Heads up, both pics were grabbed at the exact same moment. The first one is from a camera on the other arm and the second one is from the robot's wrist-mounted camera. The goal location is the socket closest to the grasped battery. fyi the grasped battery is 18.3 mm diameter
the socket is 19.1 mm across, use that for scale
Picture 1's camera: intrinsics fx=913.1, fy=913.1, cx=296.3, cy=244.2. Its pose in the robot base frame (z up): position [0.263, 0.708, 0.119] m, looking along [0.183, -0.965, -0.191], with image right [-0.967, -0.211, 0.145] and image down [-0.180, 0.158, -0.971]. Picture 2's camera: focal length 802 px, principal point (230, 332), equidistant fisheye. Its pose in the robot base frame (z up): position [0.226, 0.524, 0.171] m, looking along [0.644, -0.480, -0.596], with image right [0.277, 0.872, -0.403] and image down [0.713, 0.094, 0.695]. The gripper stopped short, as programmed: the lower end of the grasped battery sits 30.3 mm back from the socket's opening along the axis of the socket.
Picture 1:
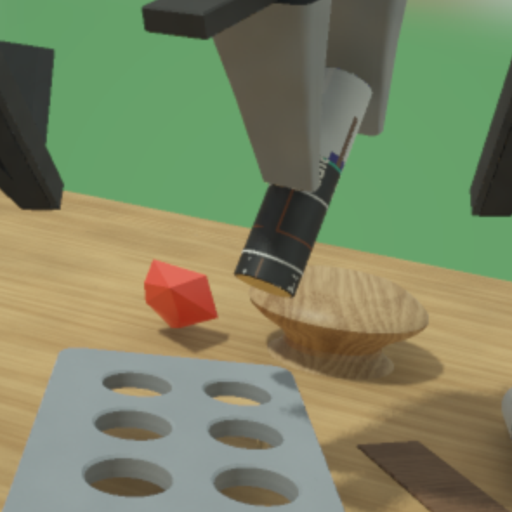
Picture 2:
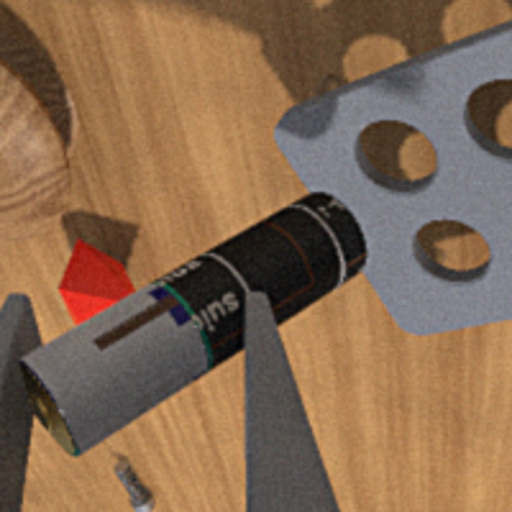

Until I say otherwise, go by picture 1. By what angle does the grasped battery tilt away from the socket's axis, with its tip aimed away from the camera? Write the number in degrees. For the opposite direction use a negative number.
-23
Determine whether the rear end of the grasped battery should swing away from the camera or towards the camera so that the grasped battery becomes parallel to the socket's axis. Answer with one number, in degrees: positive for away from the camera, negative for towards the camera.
-23
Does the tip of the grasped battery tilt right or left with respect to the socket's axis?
Left
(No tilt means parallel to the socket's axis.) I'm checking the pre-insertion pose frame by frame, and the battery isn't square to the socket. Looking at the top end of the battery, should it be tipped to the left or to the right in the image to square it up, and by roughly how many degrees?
To the left, about 13°
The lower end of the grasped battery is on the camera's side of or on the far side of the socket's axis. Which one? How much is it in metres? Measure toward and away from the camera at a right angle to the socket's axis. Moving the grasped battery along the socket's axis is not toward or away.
0.0032 m to the far side
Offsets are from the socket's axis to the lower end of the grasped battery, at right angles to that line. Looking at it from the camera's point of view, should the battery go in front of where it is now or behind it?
front
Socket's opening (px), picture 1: (238, 391)
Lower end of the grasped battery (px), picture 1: (263, 286)
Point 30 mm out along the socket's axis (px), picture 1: (252, 289)
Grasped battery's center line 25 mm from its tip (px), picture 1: (295, 205)
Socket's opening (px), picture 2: (394, 158)
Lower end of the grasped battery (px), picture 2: (333, 233)
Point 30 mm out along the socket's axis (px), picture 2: (354, 242)
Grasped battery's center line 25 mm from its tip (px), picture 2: (235, 293)
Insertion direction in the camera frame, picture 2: [0.40, -0.69, 0.60]
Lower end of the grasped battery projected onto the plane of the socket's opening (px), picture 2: (376, 150)
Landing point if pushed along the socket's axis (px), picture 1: (248, 388)
